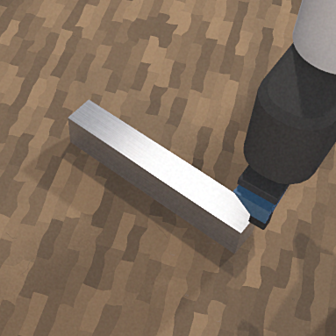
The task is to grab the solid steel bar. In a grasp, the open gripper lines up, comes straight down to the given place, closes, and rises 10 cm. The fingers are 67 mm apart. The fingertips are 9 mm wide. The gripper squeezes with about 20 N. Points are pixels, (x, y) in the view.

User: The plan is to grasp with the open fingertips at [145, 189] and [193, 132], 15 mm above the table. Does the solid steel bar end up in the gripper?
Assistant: Yes
